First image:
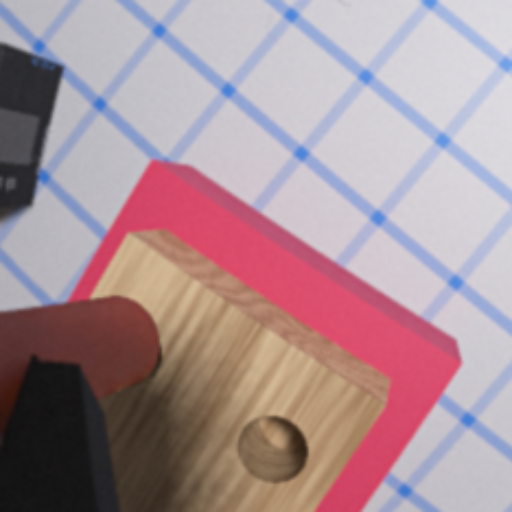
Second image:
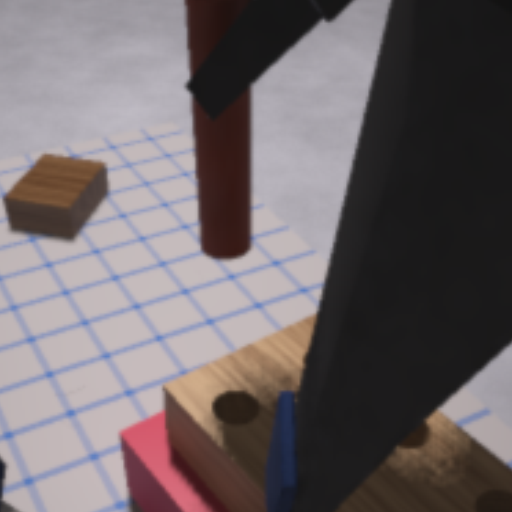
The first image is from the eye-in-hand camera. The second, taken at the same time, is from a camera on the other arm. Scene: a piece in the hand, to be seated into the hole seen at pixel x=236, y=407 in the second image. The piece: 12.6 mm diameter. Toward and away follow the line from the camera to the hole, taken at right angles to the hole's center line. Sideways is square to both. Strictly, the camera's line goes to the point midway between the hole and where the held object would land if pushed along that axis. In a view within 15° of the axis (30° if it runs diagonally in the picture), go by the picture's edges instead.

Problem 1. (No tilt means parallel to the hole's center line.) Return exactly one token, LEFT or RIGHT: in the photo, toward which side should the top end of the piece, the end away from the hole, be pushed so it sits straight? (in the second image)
RIGHT

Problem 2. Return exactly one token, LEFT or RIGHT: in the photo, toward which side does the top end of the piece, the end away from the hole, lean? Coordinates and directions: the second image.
LEFT

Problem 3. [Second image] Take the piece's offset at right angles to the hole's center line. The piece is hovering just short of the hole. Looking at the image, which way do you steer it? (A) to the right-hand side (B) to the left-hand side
A

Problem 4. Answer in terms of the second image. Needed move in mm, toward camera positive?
16 mm

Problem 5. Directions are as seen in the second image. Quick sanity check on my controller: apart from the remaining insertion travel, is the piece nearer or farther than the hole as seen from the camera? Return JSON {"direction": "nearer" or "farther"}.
{"direction": "farther"}

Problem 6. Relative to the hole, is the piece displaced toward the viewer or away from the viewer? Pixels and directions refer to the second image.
Away from the viewer
